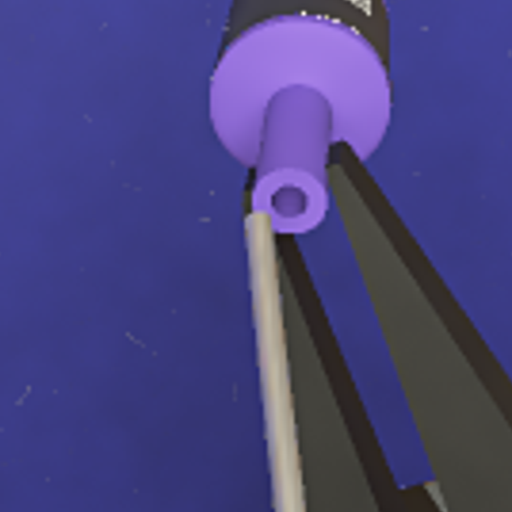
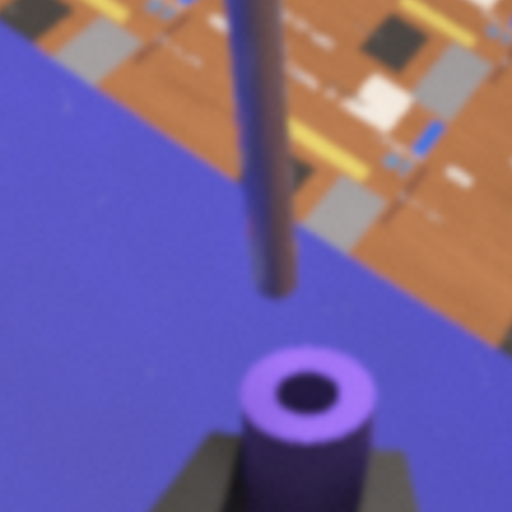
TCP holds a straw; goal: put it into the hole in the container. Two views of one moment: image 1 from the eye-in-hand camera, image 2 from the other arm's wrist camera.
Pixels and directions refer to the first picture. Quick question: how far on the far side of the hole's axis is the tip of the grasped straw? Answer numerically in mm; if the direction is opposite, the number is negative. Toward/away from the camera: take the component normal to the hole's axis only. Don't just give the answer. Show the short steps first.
The first picture: tip at (258, 220), hole at (289, 201)
The second picture: tip at (275, 279), hole at (307, 393)
Let g be the gap along the axis, d the offset away from the first picture's camera, and s the offset to the right in the first picture
s ≈ -4.5 mm
In the first picture it looks 3.3 mm out along the axis: 0.5 g + 0.87 d + 0.02 s = 3.3
In the second picture it looks 9.9 mm out along the axis: 0.71 g - 0.58 d - 0.41 s = 9.9
Solving: g = 9.9 mm, d = -1.8 mm
=> -1.8

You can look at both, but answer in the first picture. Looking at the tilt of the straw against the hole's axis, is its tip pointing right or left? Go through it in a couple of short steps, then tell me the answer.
Tip at (258, 220)
50 mm back along its center line: (289, 507)
If it were straight, that would be at (231, 431)
The difference has a component of 66.5 px right
At about 7.99 px/mm, that's 66.5 / 7.99 = 8.3 mm
Its back end leans asin(8.3 / 50) = 10° that way, so its tip points left
=> Left

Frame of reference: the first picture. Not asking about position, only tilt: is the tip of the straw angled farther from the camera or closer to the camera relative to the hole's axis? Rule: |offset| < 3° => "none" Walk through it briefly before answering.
If it were straight, the straw would be seen about 31° from end-on
It's seen about 48° from end-on
Its back end leans 48 - 31 = 17° farther from the camera, so its tip points closer to the camera
=> Closer
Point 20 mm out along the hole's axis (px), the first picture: (282, 270)
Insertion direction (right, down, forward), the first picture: [-0.06, -0.60, 0.80]
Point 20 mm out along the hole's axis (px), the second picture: (305, 219)
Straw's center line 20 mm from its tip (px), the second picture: (264, 150)
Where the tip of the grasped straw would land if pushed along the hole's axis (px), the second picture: (278, 361)
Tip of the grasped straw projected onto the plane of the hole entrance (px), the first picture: (262, 188)

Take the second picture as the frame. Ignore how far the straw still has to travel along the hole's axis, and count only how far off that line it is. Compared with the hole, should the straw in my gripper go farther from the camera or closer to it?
It should go closer to the camera.
